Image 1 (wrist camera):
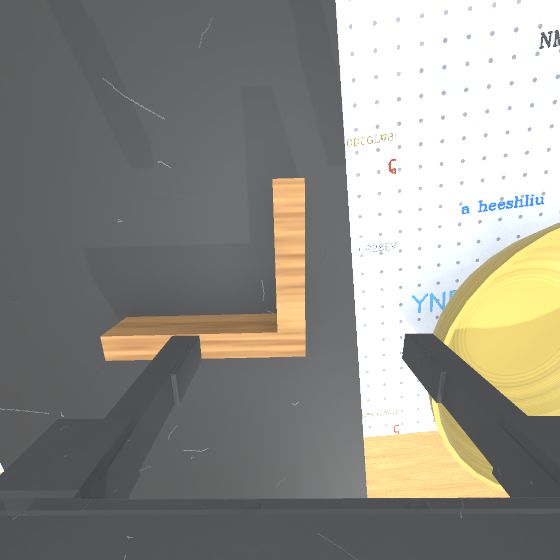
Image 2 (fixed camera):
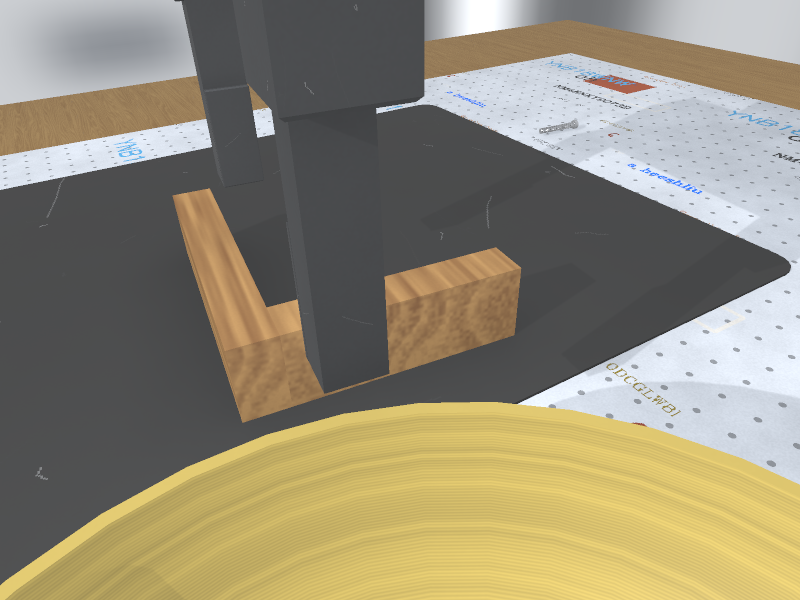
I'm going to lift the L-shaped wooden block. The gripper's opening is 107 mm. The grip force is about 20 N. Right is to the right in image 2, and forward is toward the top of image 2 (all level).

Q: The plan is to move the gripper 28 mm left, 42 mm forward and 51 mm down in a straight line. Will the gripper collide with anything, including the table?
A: Yes.
